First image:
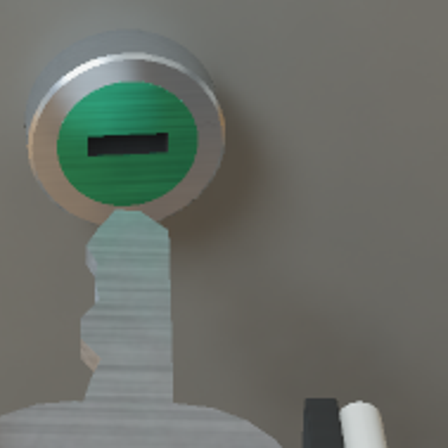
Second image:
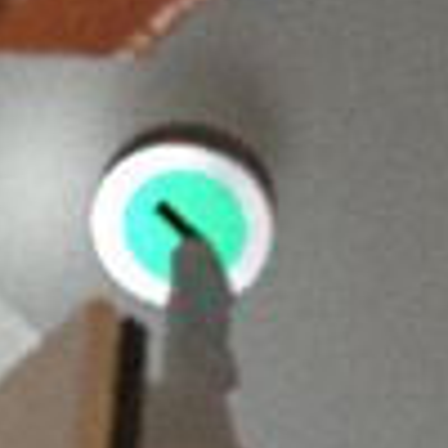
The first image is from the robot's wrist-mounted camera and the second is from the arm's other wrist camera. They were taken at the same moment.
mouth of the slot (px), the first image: (127, 144)
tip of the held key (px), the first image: (127, 219)
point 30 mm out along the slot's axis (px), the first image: (170, 353)
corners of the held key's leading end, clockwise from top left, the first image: (115, 210), (139, 210), (139, 228), (114, 228)
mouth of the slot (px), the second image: (182, 227)
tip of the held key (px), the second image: (203, 249)
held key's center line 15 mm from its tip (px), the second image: (202, 348)
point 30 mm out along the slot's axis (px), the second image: (144, 404)
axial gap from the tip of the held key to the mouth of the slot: 7.3 mm
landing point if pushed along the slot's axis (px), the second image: (210, 213)
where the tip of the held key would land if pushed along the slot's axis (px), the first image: (118, 174)

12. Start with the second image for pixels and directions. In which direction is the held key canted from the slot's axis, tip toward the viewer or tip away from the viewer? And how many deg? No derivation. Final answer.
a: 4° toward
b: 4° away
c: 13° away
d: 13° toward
a

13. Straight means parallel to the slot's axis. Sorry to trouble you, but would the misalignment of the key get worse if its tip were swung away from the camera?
No

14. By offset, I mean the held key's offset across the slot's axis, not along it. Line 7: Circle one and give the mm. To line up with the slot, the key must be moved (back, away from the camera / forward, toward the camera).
Back, away from the camera, 2.2 mm

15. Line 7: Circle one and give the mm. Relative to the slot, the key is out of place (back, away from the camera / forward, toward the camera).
Forward, toward the camera, 2.2 mm

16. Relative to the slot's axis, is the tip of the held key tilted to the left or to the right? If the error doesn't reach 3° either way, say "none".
left

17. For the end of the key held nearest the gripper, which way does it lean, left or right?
right

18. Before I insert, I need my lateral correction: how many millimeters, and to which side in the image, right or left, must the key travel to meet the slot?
2.5 mm, left

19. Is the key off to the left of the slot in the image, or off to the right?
It's off to the right.
